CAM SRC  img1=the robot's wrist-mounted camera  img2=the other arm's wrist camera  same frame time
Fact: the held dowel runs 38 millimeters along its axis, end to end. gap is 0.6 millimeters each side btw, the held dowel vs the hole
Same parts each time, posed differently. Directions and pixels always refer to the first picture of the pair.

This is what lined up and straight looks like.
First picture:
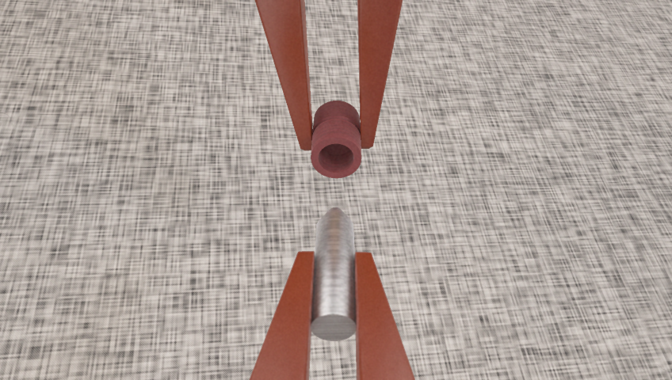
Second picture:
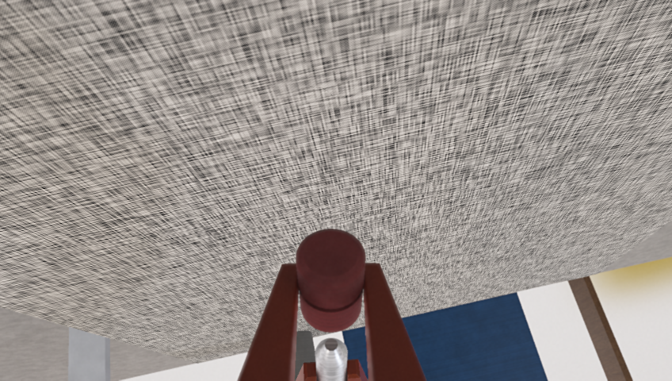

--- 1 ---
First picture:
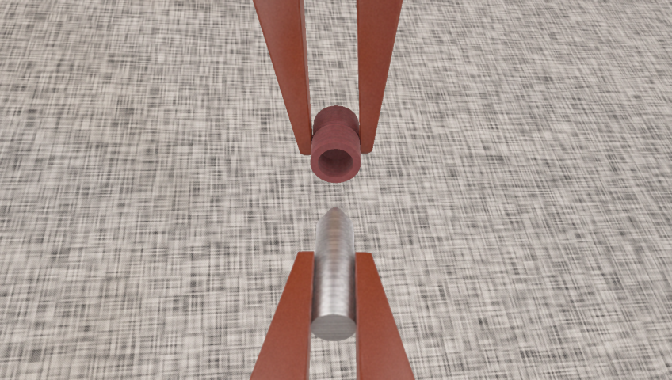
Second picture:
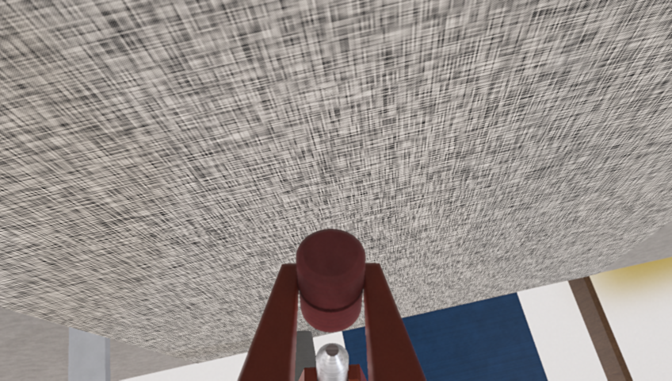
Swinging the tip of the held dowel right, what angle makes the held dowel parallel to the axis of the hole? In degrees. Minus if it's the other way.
0

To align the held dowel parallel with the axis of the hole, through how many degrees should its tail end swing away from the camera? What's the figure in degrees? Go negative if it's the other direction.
0
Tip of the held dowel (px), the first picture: (335, 212)
